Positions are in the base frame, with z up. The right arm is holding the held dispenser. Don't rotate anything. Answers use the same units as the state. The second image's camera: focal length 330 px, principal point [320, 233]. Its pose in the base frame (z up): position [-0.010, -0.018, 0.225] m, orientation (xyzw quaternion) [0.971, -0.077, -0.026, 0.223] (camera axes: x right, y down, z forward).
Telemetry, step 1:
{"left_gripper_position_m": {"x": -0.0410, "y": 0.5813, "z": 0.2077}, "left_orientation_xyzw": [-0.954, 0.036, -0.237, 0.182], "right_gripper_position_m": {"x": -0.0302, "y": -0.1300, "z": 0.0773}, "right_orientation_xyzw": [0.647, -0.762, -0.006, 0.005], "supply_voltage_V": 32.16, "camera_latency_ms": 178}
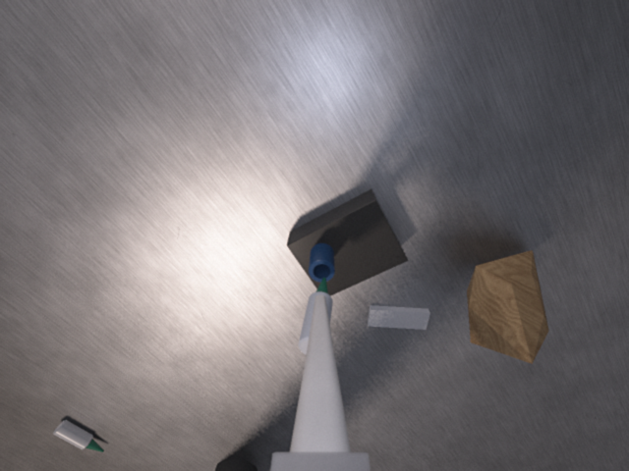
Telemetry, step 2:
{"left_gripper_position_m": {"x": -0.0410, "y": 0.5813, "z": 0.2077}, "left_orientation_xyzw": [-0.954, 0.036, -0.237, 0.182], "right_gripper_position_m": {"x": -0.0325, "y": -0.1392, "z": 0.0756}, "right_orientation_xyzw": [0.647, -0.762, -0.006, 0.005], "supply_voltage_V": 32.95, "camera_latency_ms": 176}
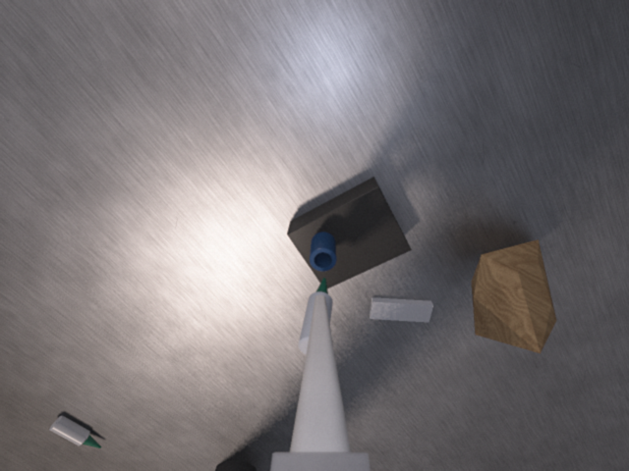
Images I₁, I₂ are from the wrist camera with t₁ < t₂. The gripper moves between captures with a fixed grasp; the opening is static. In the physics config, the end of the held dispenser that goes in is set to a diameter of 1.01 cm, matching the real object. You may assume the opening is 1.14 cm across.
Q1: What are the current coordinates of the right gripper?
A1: {"x": -0.0325, "y": -0.1392, "z": 0.0756}

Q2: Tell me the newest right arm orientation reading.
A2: [0.647, -0.762, -0.006, 0.005]
